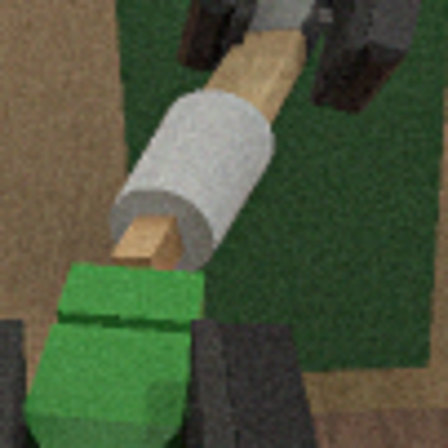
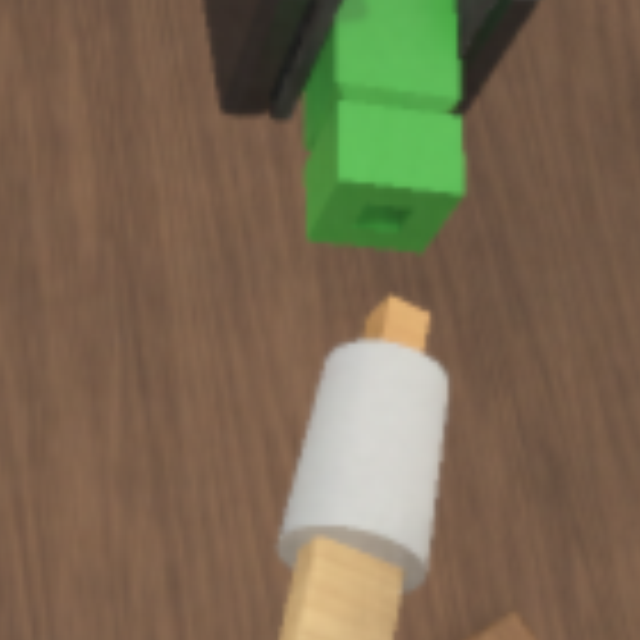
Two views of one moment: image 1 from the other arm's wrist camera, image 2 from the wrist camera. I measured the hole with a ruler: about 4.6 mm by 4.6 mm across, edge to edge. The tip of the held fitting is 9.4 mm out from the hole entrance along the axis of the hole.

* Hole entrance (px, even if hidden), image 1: (137, 324)
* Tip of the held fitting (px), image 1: (136, 273)
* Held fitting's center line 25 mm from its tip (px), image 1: (217, 138)
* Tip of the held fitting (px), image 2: (398, 314)
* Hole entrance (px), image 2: (382, 218)
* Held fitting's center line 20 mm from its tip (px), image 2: (362, 505)
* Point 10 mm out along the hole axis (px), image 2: (385, 318)
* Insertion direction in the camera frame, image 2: [-0.01, -0.95, 0.30]
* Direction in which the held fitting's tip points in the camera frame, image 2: [0.19, -0.86, 0.48]
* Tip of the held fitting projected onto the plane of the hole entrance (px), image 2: (395, 221)
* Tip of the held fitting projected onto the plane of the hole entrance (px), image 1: (122, 326)

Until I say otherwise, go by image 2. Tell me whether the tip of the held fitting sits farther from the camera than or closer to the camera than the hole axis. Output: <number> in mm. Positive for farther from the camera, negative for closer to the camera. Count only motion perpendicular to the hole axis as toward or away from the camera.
0.7

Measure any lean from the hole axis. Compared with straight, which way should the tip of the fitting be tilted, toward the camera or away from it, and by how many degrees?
Toward the camera, 13°

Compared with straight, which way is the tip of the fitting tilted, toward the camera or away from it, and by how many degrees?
Away from the camera, 13°

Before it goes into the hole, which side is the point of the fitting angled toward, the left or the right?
It's angled toward the right.

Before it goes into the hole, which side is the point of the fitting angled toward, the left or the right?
It's angled toward the right.

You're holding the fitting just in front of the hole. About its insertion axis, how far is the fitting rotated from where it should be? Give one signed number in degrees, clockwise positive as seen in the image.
+12°

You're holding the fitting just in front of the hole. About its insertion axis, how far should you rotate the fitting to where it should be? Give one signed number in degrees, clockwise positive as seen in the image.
-12°

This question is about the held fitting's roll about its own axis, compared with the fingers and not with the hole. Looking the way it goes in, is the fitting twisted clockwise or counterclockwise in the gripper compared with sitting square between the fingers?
It's twisted clockwise in the gripper.
